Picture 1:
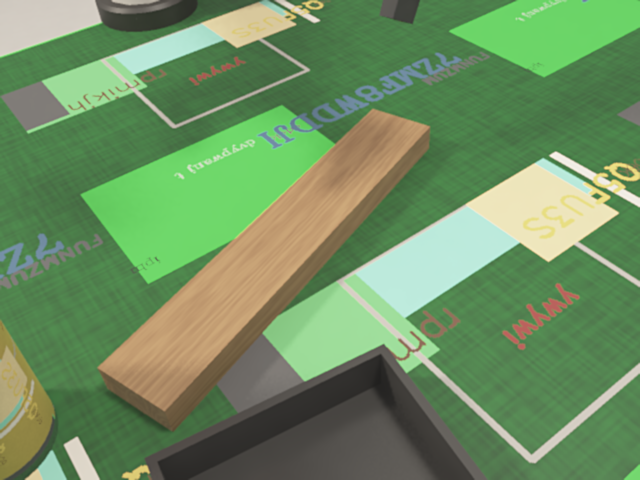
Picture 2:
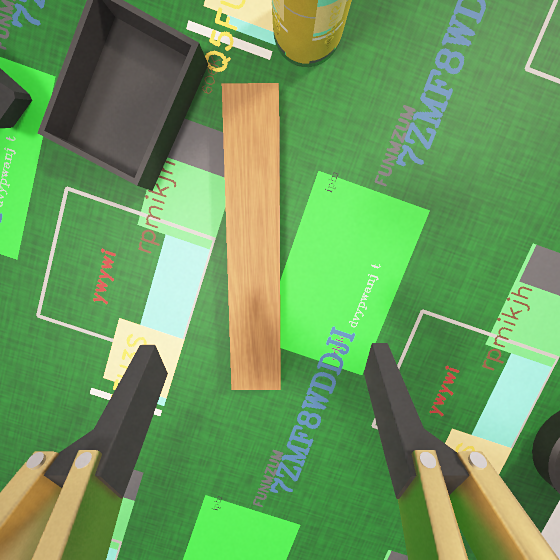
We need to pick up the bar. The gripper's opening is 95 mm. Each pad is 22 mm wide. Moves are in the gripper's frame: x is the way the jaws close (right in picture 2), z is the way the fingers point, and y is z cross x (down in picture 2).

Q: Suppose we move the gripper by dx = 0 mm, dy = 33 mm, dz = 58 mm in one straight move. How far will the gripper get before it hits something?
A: All the way
